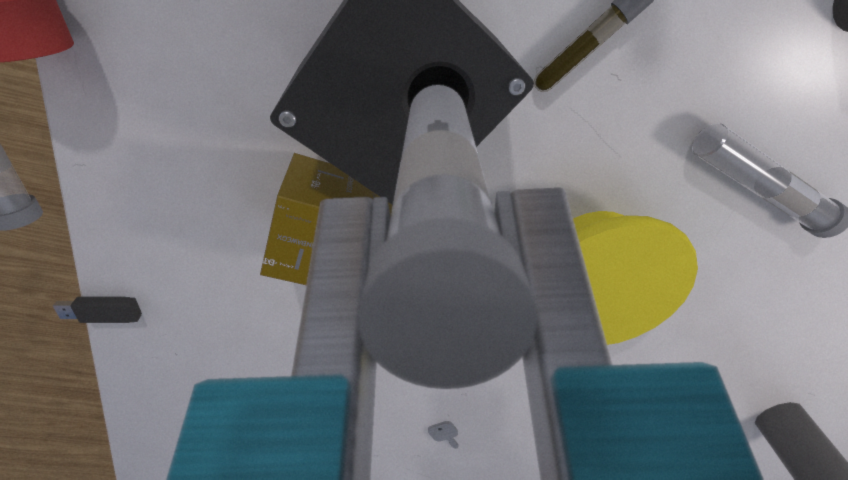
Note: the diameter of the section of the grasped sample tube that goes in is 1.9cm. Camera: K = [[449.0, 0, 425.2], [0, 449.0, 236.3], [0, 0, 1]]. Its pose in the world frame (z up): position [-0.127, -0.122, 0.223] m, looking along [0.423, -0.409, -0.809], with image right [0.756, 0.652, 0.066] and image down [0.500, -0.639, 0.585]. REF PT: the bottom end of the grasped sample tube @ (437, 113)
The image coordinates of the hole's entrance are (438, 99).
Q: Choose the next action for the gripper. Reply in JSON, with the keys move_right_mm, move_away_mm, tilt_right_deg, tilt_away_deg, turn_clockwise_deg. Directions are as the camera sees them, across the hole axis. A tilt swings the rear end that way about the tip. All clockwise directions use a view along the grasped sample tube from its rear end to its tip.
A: {"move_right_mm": 1.5, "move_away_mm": -0.7, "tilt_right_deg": 3, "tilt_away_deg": 8, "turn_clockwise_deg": 0}
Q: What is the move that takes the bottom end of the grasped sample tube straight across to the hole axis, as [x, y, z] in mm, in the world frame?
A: [0.3, 1.7, 0.0]
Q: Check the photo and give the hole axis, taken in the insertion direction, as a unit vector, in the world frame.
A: [0.00, 0.00, -1.00]
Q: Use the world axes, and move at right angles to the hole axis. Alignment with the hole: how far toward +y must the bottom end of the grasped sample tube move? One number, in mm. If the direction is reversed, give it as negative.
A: 1.7
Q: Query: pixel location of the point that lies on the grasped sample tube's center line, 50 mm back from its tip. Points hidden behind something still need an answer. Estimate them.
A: (439, 162)
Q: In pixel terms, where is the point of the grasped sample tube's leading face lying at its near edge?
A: (431, 88)
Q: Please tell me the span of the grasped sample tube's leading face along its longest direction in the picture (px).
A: 50 px
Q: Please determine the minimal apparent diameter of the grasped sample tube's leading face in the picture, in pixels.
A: 49 px
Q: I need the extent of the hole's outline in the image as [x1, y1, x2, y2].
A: [407, 67, 469, 129]
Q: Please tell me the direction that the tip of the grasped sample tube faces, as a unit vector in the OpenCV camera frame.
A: [0.01, -0.49, 0.87]
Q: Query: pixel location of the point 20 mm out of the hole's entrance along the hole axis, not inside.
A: (444, 120)
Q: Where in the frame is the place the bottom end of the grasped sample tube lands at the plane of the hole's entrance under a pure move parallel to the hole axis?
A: (435, 102)
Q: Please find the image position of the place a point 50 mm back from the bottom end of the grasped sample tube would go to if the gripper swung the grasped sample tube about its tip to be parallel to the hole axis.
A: (454, 183)
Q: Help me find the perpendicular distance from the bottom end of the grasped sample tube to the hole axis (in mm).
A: 1.7 mm
